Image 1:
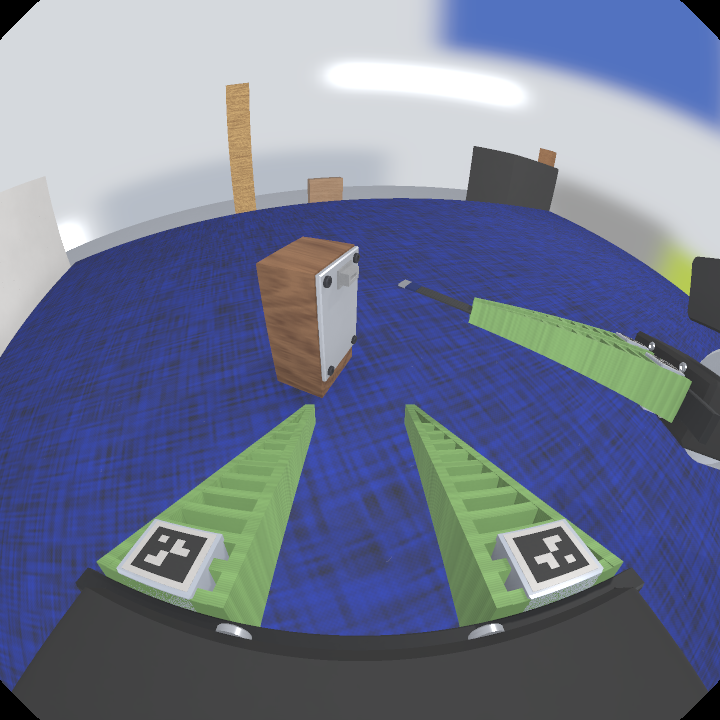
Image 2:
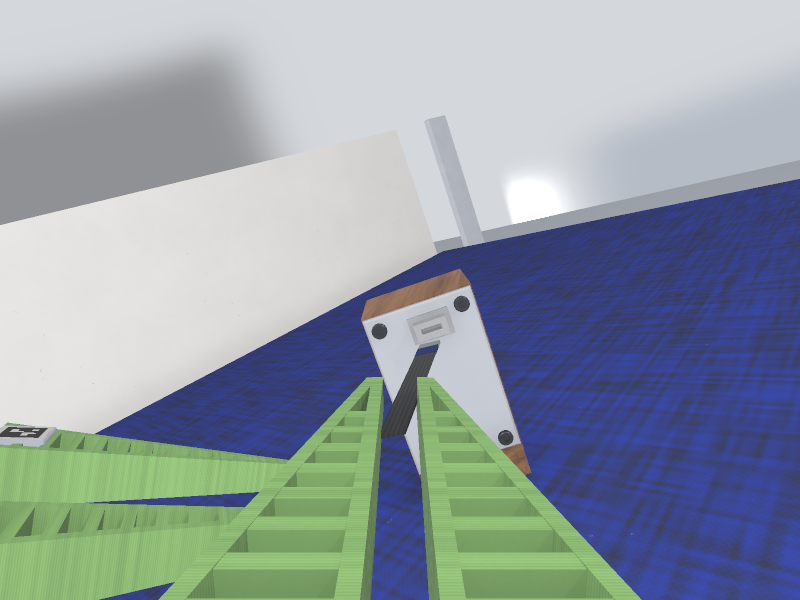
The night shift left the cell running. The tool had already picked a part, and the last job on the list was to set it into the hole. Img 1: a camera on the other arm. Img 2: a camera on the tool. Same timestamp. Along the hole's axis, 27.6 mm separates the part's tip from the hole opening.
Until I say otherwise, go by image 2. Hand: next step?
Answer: Tilt the part's tail end 12.8° to the right, pivoting on its tip. Shift the part 2 mm to the right and 3 mm away from the viewer. Then slide it straight in.
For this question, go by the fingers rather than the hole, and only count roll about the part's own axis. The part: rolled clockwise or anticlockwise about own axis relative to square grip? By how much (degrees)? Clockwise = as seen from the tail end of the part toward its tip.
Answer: anticlockwise, 19.2°
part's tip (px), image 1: (401, 282)
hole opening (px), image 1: (353, 276)
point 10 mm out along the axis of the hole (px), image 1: (370, 279)
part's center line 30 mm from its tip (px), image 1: (454, 303)
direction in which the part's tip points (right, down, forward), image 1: [-0.80, -0.42, 0.42]
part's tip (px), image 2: (430, 343)
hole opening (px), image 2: (431, 329)
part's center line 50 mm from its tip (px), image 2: (398, 417)
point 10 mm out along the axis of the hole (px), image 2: (433, 336)
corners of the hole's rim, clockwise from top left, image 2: (421, 330), (440, 323), (442, 328), (423, 335)
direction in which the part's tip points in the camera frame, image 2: [0.21, -0.29, 0.94]
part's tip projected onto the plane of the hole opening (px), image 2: (426, 322)
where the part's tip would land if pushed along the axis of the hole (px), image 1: (353, 271)
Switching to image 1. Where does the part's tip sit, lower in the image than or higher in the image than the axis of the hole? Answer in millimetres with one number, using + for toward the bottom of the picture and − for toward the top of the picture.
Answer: -2
